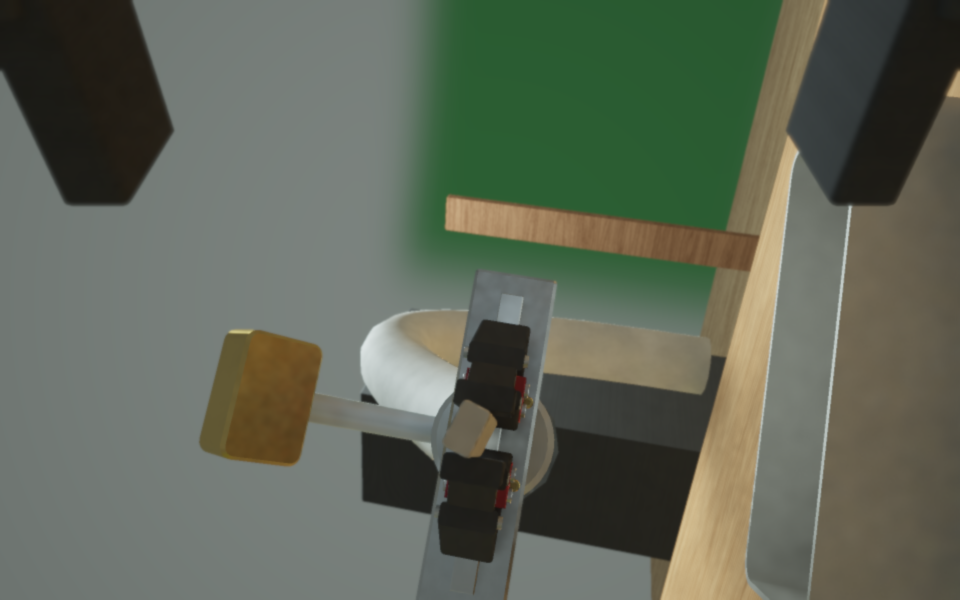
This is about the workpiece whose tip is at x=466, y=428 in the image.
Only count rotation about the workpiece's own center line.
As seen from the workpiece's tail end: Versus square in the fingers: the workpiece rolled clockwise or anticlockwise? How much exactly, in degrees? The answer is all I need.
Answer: 18 degrees anticlockwise
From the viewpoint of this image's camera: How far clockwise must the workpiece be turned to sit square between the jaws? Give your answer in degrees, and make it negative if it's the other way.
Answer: -18
